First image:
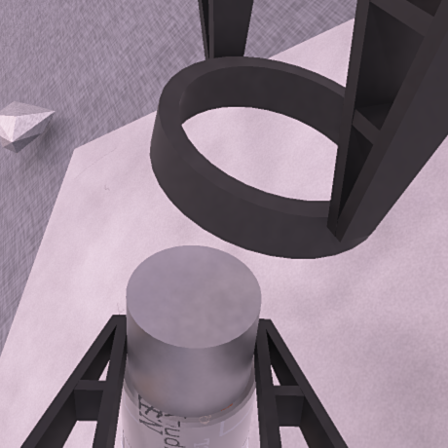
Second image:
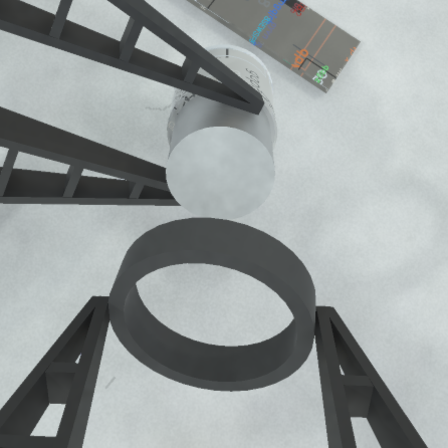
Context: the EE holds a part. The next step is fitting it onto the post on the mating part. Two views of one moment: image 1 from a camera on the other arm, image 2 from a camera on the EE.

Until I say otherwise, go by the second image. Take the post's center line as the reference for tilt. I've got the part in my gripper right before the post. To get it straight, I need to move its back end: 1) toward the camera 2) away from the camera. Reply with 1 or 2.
1

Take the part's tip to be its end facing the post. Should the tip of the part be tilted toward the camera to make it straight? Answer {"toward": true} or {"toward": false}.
{"toward": false}

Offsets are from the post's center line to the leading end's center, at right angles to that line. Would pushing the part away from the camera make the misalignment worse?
Yes

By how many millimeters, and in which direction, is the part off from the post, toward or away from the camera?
11.8 mm away from the camera

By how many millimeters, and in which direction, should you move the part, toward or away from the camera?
11.8 mm toward the camera

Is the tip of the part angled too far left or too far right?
Too far right
